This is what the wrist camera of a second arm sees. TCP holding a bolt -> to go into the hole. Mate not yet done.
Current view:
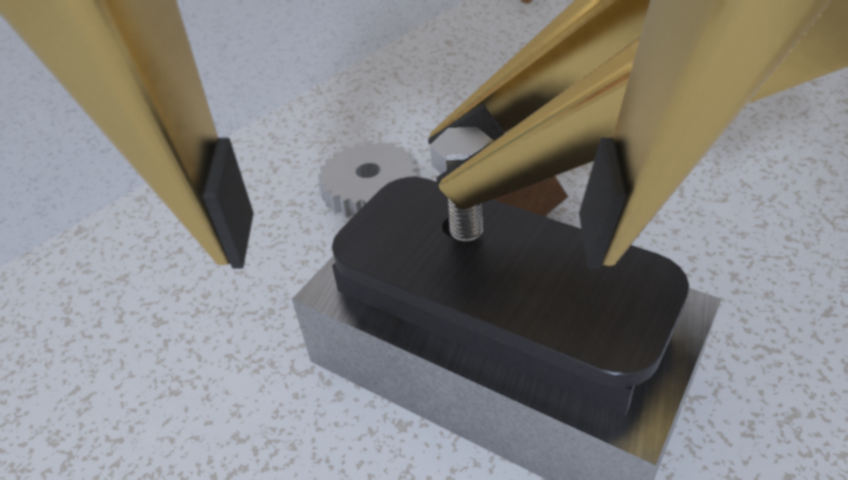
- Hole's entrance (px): (460, 226)
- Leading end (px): (466, 231)
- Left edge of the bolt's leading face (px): (450, 232)
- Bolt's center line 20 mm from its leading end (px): (464, 177)
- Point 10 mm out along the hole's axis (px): (459, 201)
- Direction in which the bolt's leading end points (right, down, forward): [0.07, 0.76, 0.64]
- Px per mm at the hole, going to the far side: 2.2
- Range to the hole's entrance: 21.4 cm
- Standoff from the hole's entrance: 2.1 mm
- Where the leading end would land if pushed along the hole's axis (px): (466, 236)

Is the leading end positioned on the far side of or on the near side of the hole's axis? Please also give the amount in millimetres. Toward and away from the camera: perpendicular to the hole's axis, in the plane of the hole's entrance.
4.9 mm to the near side

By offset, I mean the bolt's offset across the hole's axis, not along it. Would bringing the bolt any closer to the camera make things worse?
Yes

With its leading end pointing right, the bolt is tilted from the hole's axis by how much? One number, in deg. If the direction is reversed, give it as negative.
0

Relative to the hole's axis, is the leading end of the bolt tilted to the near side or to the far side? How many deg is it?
3° to the near side

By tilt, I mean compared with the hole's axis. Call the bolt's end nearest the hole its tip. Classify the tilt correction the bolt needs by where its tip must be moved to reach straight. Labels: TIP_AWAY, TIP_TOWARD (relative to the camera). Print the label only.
TIP_AWAY
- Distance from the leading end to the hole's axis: 5.2 mm
